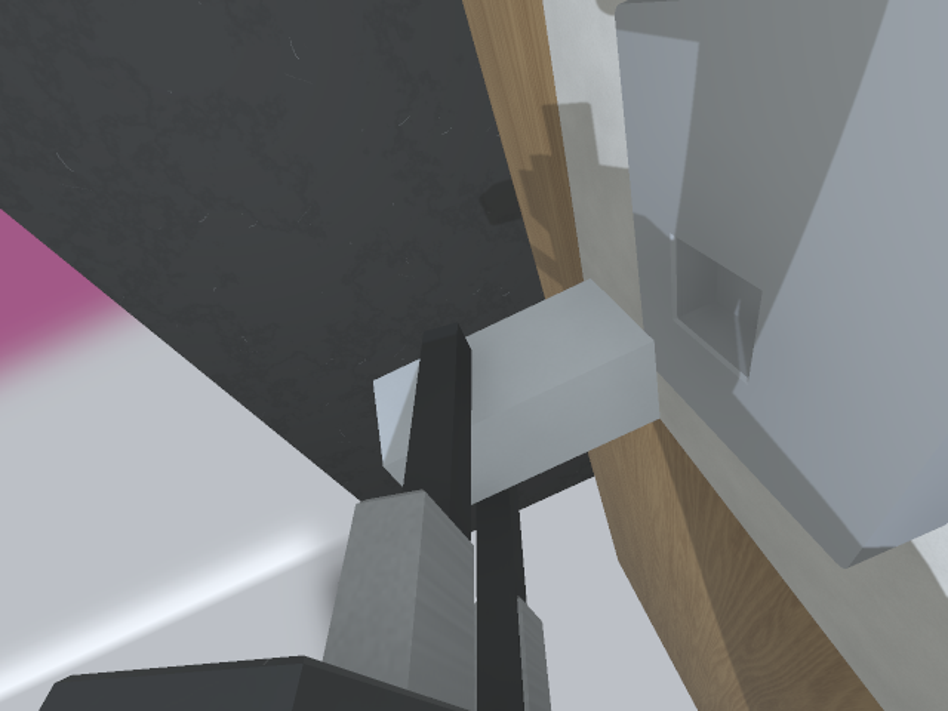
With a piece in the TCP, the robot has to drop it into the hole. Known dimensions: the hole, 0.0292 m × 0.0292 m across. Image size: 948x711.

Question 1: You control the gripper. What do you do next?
It's lined up and straight, so guide it straight in.
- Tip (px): (624, 347)
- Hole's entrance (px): (708, 308)
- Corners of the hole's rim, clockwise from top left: (672, 237), (758, 292), (745, 380), (674, 319)
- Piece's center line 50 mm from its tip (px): (452, 427)
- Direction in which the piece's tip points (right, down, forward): [0.90, -0.43, -0.03]
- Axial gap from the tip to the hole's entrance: 23.8 mm
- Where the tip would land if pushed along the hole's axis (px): (708, 308)
